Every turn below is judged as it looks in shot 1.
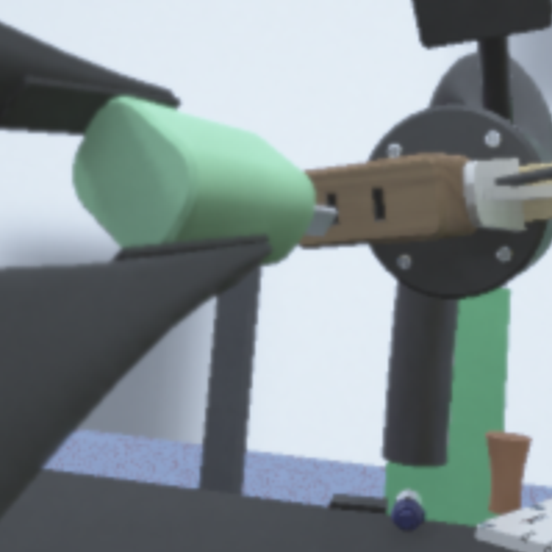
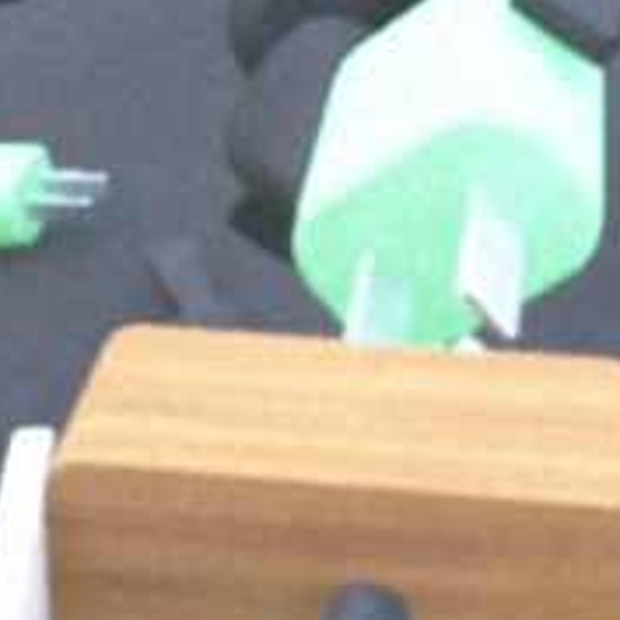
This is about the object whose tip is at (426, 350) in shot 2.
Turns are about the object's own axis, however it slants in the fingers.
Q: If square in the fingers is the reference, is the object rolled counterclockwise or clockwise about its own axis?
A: counterclockwise
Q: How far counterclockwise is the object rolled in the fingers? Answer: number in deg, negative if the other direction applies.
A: 18
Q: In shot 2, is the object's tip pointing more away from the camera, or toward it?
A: toward
